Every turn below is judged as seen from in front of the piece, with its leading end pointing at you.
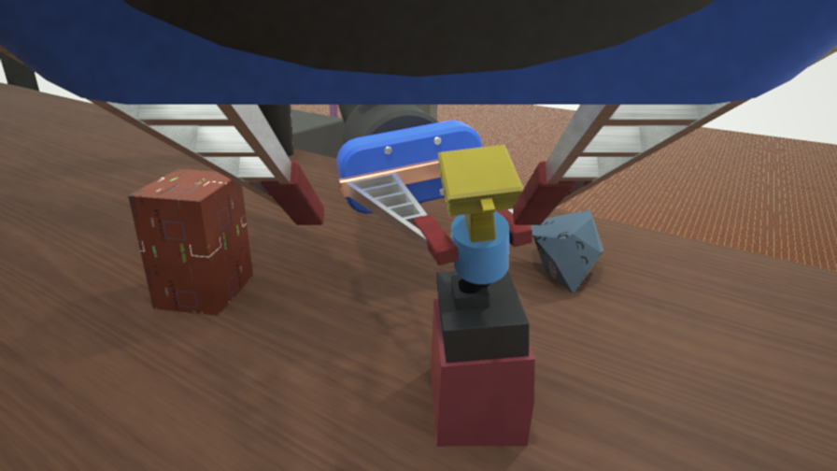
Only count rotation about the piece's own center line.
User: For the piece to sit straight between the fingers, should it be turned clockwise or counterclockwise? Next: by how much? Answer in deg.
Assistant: 13° clockwise
